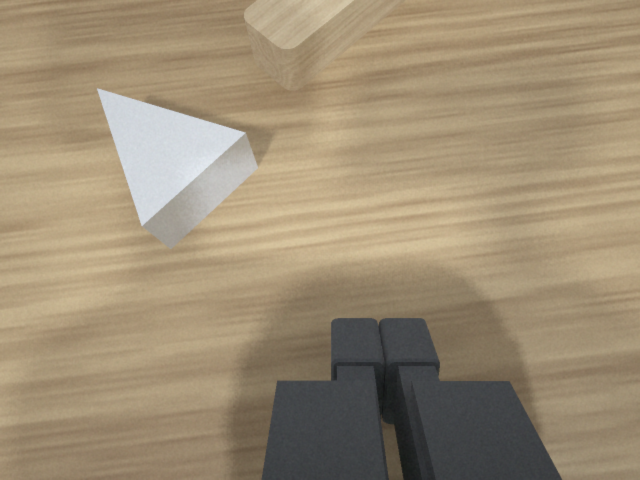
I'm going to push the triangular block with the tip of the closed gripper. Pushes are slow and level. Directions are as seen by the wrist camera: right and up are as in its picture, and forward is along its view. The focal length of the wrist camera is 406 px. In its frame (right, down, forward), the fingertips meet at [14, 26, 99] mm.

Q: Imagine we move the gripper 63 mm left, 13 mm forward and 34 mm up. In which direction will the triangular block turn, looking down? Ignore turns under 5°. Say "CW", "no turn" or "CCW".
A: CW
